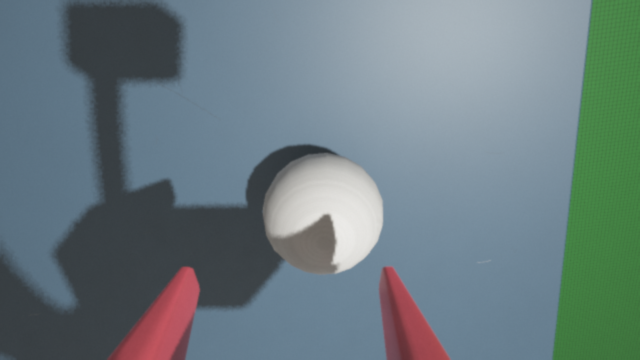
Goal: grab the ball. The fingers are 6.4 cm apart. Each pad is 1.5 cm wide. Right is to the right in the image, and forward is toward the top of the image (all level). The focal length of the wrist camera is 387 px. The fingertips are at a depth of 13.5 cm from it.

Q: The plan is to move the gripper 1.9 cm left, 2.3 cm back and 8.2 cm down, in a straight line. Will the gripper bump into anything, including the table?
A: Yes

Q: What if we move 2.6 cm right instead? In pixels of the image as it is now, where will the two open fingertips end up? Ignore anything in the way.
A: (269, 277) and (453, 276)

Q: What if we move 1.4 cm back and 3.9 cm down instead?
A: (224, 251) and (365, 251)

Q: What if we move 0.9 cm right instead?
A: (222, 277) and (406, 277)

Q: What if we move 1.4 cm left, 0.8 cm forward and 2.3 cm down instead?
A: (175, 226) and (337, 226)

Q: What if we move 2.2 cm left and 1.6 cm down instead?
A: (151, 253) and (317, 252)

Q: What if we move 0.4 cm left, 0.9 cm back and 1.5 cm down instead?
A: (200, 275) and (364, 274)

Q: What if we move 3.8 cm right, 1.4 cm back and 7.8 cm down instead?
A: (309, 213) and (425, 212)

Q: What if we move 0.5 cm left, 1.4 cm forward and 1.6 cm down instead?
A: (189, 221) and (361, 221)
